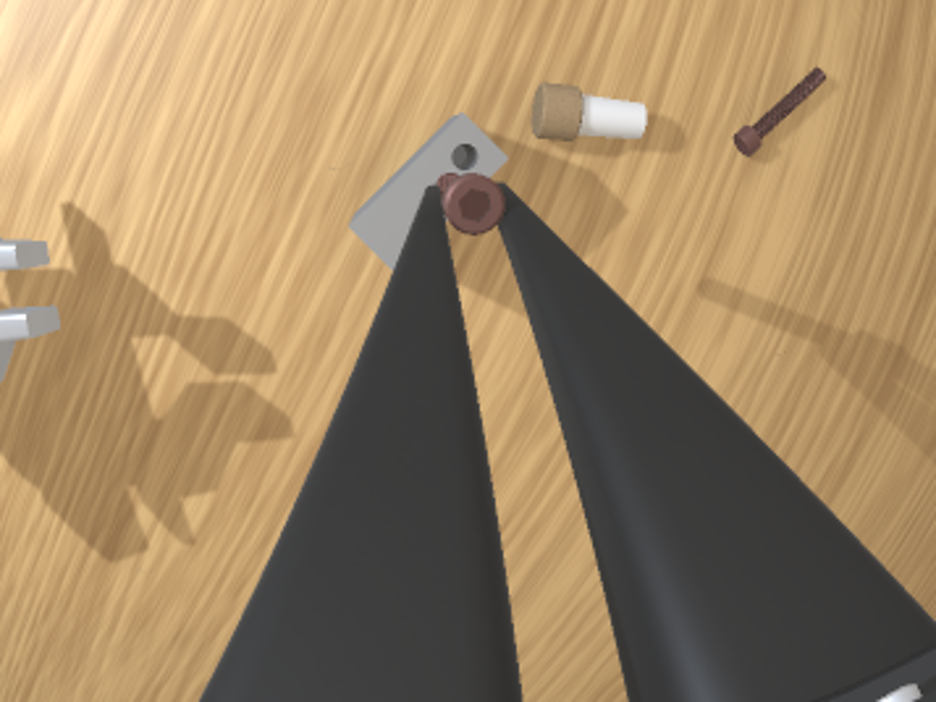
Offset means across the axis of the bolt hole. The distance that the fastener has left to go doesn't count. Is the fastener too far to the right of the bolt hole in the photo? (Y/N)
N
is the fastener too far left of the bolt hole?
yes
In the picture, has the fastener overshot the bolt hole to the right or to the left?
It has overshot to the left.
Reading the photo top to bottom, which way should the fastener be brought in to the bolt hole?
Toward the top
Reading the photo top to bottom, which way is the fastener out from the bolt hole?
Toward the bottom
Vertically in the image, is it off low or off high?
Low
